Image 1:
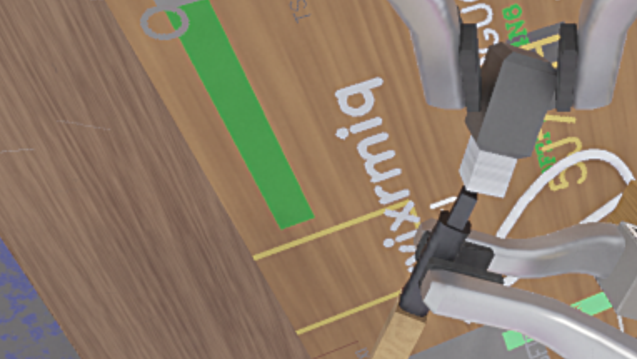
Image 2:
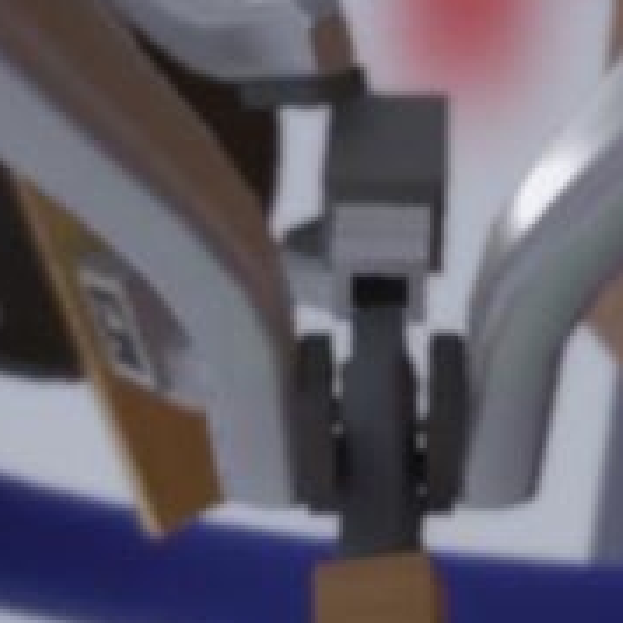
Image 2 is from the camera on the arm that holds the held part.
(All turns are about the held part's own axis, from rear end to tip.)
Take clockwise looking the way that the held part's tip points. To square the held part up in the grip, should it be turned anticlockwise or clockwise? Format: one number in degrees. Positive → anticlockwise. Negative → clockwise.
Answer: -13

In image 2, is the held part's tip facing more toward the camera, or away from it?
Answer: away

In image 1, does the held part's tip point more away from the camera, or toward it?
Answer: toward

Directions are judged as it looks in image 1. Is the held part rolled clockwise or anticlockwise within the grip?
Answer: clockwise

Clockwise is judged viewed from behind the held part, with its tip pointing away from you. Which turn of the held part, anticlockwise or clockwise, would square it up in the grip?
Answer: clockwise
